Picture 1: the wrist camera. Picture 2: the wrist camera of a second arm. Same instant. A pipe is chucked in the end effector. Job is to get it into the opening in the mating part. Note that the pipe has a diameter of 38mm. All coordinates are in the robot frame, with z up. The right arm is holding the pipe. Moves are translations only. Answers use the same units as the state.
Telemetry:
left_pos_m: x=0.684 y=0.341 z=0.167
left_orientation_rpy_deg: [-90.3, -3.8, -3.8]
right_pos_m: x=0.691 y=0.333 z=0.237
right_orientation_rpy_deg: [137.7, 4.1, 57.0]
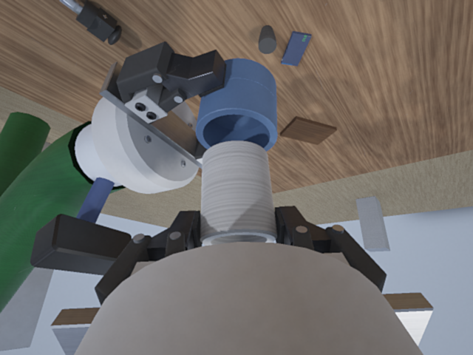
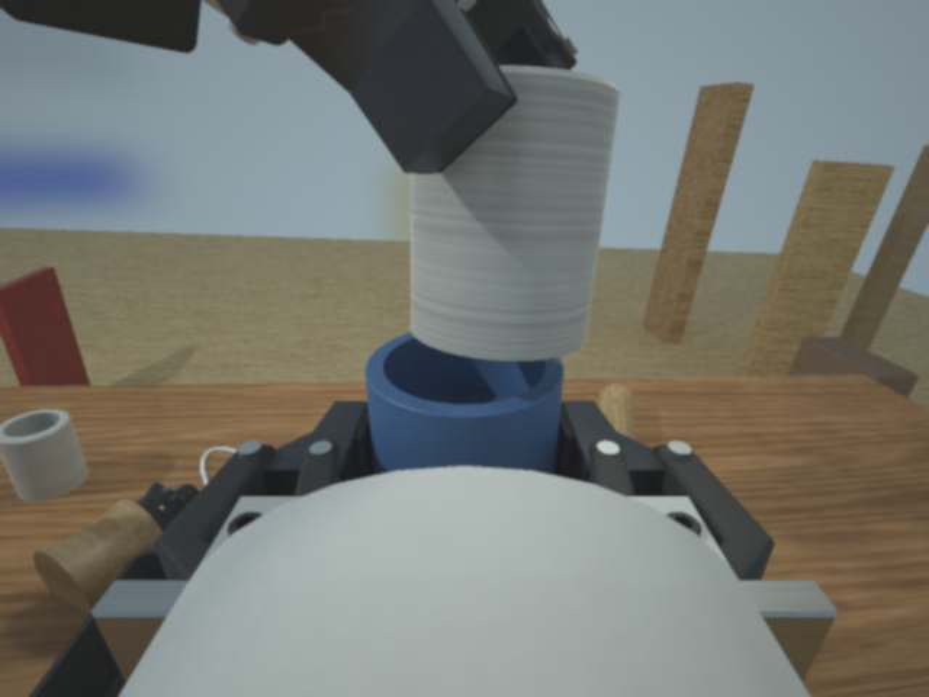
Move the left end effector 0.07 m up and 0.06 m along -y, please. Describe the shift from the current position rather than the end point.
x=0.000 y=-0.060 z=0.070
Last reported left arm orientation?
[-90.3, -3.8, -3.8]
